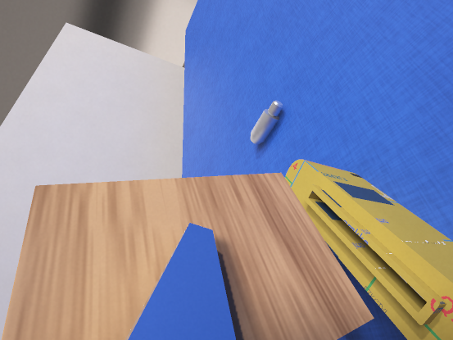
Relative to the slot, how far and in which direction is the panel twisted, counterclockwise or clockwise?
It's twisted 16° clockwise.
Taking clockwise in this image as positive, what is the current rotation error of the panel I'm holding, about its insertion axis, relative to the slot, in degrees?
+16°
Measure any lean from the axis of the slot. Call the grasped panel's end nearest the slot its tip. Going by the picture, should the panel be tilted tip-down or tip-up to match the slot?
tip-down
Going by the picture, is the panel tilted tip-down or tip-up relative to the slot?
tip-up
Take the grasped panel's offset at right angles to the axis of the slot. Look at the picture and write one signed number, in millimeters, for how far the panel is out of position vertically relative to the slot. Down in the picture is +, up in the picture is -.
-1 mm
